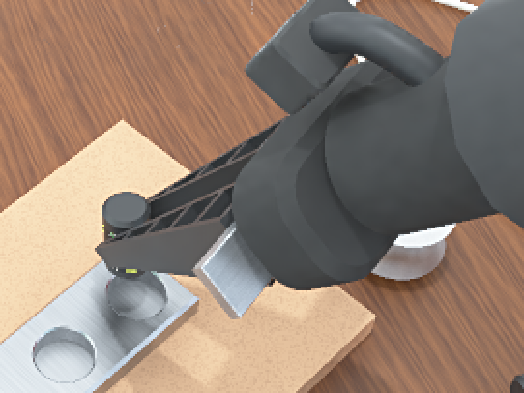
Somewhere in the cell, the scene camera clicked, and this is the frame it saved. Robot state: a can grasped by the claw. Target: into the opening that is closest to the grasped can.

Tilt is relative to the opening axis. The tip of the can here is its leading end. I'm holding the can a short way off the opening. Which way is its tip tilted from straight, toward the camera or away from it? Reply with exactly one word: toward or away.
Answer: toward
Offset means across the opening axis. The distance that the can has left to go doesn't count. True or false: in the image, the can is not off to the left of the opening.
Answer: False
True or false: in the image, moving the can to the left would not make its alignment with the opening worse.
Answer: False
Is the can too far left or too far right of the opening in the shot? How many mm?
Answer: Left, 5.2 mm
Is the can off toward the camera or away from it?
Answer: away
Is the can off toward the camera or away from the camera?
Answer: away from the camera
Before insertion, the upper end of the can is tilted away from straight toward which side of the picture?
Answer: Left
